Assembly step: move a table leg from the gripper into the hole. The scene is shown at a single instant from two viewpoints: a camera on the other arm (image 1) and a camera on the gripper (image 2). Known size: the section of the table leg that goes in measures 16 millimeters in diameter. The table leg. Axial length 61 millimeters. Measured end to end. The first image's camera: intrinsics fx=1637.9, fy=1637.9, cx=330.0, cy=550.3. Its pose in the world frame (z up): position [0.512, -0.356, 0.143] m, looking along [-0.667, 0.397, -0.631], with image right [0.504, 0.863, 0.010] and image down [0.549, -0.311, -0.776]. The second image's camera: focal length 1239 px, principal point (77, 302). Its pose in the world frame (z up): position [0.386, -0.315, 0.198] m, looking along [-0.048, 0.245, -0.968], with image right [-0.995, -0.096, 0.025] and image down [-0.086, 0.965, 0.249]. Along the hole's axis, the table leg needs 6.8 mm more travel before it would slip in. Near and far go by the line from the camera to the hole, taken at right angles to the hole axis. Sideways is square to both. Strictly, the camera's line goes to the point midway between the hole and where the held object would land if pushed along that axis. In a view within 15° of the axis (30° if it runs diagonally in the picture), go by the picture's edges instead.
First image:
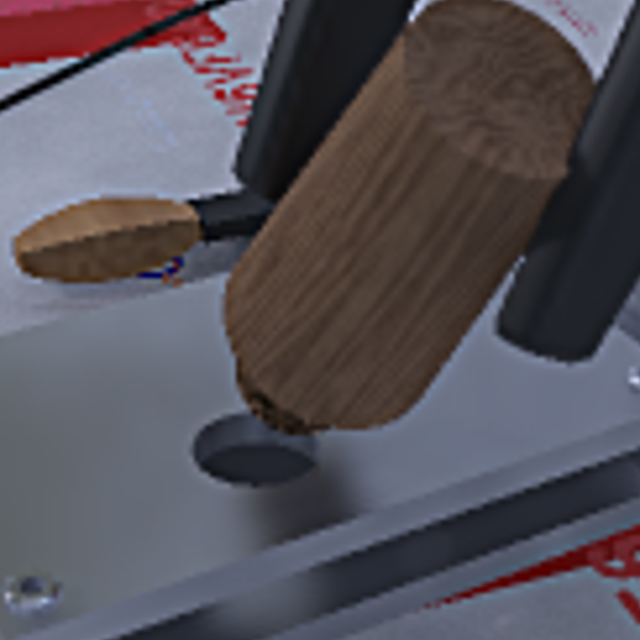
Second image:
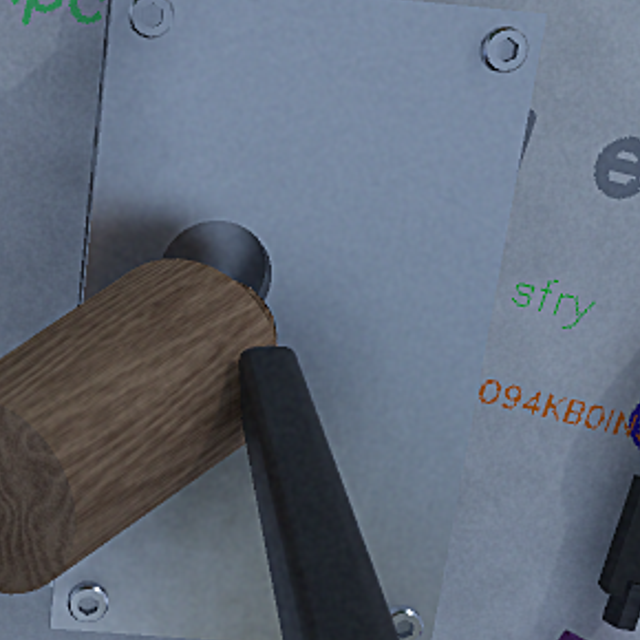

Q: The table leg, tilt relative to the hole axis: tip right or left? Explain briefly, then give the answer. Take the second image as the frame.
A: Tip at (227, 329)
50 mm back along its center line: (42, 457)
If it were straight, that would be at (295, 457)
The difference has a component of 226.0 px left
At about 9.19 px/mm, that's 226.0 / 9.19 = 24.6 mm
Its back end leans asin(24.6 / 50) = 29° that way, so its tip points right
So: right
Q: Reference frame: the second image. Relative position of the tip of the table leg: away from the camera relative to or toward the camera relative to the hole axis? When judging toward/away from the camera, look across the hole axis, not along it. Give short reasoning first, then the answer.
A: The second image: tip at (227, 329), hole at (215, 276)
The first image: tip at (291, 385), hole at (256, 447)
Let g be the gap along the axis, d the offset away from the second image's camera, and s the offset to the right in the second image
s ≈ -2.1 mm
In the second image it looks 7.5 mm out along the axis: 0.26 g + 0.96 d + 0.02 s = 7.5
In the first image it looks 8.0 mm out along the axis: 0.81 g + 0.52 d + 0.27 s = 8.0
Solving: g = 6.7 mm, d = 6.0 mm
So: away
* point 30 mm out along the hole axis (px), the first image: (251, 241)
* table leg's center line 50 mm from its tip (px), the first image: (457, 152)
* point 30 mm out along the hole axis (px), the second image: (247, 331)
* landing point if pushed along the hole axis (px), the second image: (221, 316)
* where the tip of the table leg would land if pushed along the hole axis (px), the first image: (291, 428)
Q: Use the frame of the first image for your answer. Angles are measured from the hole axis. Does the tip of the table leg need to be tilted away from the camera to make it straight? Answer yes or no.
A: no
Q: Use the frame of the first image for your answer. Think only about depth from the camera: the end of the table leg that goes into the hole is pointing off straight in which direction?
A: Away from the camera
